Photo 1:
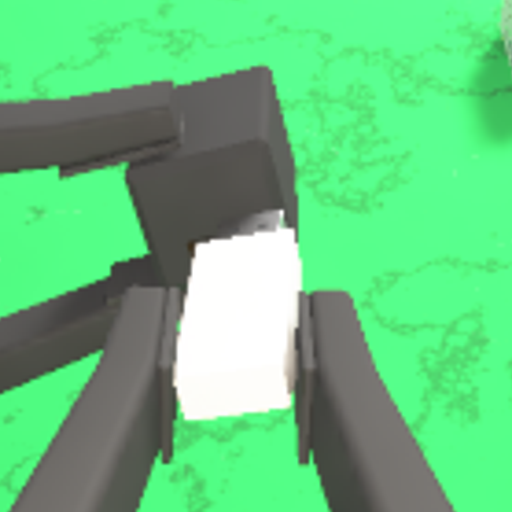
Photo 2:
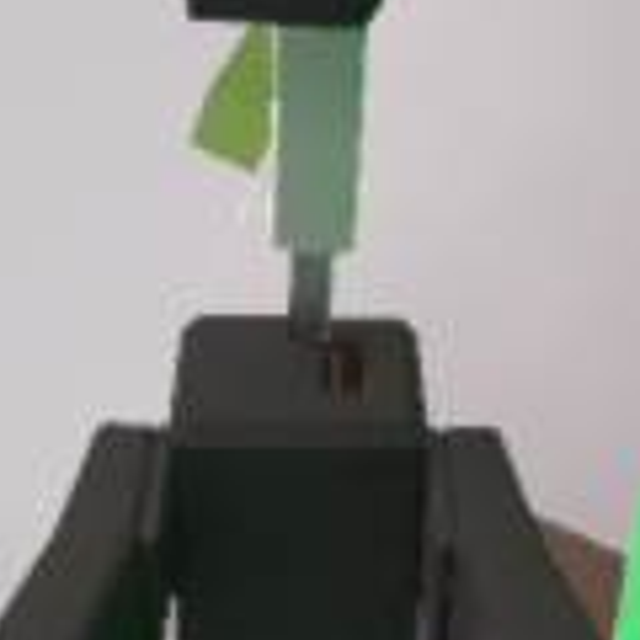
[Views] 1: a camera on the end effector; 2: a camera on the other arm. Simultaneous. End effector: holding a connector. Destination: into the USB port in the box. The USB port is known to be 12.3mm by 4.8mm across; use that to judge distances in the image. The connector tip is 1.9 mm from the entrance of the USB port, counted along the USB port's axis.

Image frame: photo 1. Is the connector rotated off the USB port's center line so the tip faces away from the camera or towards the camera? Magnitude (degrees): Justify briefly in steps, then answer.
If it were straight, the connector would be seen about 26° from end-on
It's seen about 28° from end-on
Its tail end leans 28 - 26 = 2° away from the camera, so its tip points towards the camera
Final answer: Towards, 2°

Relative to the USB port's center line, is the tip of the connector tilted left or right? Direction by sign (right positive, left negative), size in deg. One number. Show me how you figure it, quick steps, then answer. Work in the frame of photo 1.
Tip at (252, 224)
50 mm back along its center line: (233, 379)
If it were straight, that would be at (244, 370)
The difference has a component of 9.6 px left
At about 6.59 px/mm, that's 9.6 / 6.59 = 1.5 mm
Its tail end leans asin(1.5 / 50) = 2° that way, so its tip points right
Final answer: 2

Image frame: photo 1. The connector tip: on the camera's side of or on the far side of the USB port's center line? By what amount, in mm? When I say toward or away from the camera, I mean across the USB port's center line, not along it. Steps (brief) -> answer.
Photo 1: tip at (252, 224), USB port at (220, 245)
Photo 2: tip at (310, 317), USB port at (344, 364)
Let g be the gap along the axis, d the offset away from photo 1's camera, and s the offset to the right in photo 1
s ≈ 5.7 mm
In photo 1 it looks -4.5 mm out along the axis: 0.45 g + 0.89 d - 0.02 s = -4.5
In photo 2 it looks 5.0 mm out along the axis: 0.89 g - 0.14 d + 0.44 s = 5.0
Solving: g = 1.9 mm, d = -5.9 mm
Final answer: Camera's side, 5.9 mm

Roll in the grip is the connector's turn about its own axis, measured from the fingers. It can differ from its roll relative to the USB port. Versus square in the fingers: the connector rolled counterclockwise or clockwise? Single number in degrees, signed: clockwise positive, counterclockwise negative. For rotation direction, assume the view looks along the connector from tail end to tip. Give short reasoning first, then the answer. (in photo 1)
Across its tip, its midline runs from (221, 230) to (284, 219)
Square in the fingers, that would run from (220, 223) to (284, 226)
So it's rolled about 13° counterclockwise
Final answer: -13

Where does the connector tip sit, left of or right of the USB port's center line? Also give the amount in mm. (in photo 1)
Right, 5.7 mm

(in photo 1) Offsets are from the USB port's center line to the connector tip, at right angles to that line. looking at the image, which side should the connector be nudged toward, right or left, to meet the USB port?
left
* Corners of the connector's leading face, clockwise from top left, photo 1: (218, 219), (281, 208), (286, 230), (223, 240)
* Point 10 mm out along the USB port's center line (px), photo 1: (217, 270)
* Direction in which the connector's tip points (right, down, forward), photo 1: [0.09, -0.57, 0.81]
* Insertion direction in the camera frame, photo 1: [0.06, -0.55, 0.84]
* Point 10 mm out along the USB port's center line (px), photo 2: (346, 278)
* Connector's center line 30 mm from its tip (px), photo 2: (322, 53)
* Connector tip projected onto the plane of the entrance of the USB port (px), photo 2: (310, 333)
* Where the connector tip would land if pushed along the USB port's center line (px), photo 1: (252, 220)

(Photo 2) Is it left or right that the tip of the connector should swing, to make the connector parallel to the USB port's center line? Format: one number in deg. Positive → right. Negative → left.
2

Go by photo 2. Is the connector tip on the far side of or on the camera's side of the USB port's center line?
Far side
